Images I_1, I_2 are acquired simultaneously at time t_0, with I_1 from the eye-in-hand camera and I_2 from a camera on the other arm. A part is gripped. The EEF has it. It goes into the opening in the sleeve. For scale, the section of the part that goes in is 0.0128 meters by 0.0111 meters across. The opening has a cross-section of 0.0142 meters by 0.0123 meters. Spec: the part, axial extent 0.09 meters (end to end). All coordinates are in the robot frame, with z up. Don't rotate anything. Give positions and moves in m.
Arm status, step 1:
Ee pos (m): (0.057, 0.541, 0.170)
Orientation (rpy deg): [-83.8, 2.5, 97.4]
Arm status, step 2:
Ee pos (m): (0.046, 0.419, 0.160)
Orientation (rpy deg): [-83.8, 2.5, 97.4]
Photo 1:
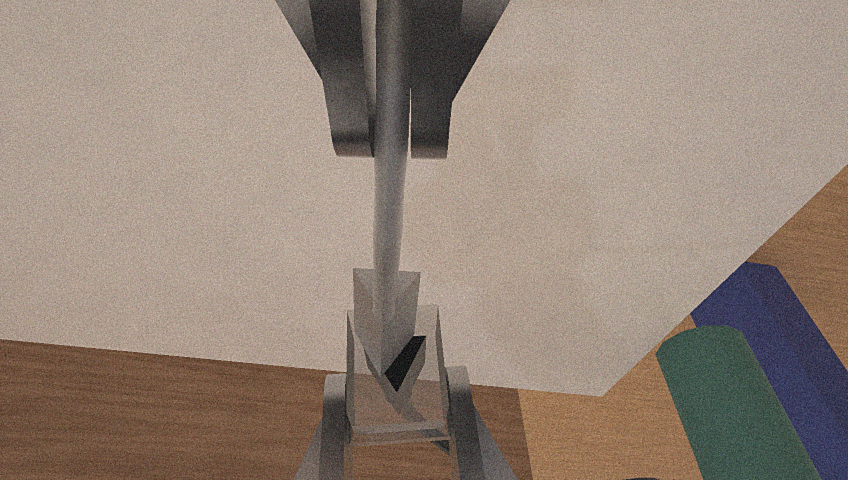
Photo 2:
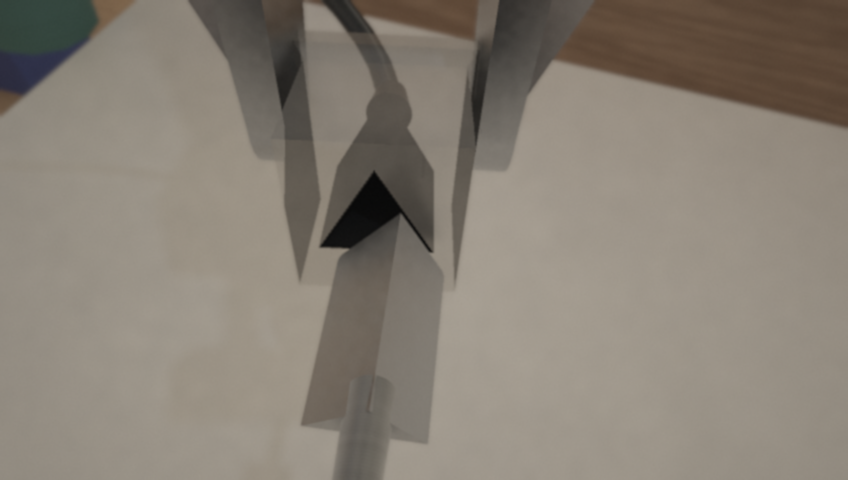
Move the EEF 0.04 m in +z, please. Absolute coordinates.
(0.046, 0.419, 0.200)
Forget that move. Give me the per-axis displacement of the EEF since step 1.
(-0.011, -0.122, -0.010)
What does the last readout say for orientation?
[-83.8, 2.5, 97.4]
